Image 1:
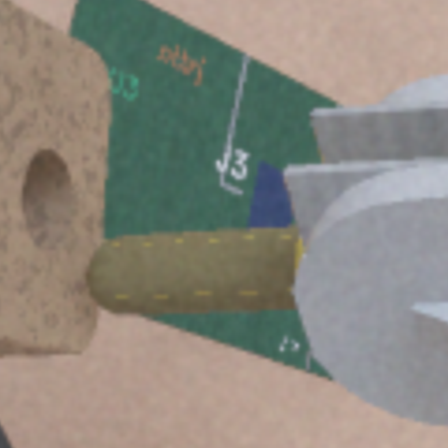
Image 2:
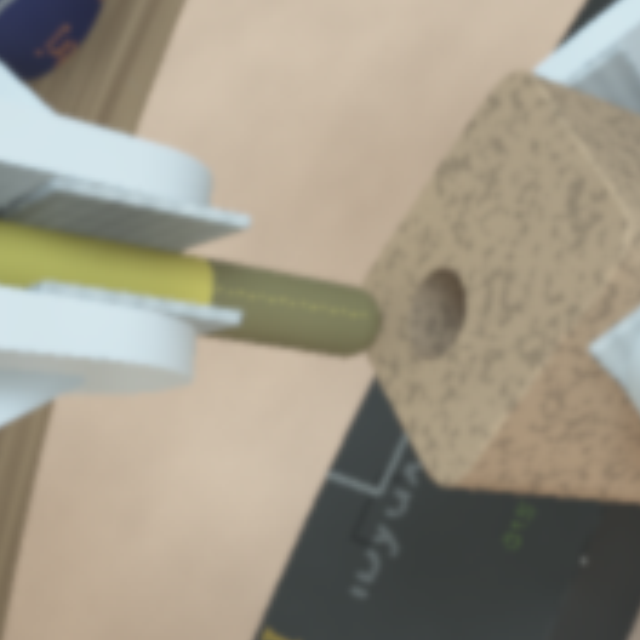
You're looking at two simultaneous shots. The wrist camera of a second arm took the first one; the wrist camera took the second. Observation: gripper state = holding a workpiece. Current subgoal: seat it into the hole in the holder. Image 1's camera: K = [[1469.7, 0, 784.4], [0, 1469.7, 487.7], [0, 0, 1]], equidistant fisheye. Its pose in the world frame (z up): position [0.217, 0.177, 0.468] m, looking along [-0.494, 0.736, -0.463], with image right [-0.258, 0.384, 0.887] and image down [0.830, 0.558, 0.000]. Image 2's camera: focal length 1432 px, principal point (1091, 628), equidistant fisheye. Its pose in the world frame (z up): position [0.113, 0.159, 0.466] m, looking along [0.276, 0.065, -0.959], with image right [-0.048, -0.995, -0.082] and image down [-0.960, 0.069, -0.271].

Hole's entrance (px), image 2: (436, 313)
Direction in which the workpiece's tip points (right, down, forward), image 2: [0.42, -0.01, 0.91]
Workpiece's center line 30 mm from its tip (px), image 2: (49, 272)
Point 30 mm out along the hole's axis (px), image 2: (102, 252)
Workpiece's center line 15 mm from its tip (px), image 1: (275, 268)
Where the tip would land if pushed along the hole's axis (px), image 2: (381, 327)
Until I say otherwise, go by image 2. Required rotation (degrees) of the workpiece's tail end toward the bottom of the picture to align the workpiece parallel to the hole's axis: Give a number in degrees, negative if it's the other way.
0.0
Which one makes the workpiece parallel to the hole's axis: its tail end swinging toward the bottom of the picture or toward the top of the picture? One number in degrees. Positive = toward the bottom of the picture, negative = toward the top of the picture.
0.0
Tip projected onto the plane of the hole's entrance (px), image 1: (83, 278)
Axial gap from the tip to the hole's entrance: 0.8 mm
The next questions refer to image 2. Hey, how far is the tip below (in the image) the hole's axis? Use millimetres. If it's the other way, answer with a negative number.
1.9
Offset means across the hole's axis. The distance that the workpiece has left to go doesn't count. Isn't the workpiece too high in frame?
No
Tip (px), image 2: (373, 326)
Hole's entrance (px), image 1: (48, 200)
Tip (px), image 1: (91, 277)
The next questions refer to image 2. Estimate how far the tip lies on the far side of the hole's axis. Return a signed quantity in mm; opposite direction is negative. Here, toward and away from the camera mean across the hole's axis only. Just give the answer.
7.2
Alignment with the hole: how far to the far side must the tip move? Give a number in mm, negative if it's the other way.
-7.2
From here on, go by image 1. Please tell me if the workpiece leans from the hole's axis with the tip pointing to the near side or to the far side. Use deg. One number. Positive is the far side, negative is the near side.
0.0
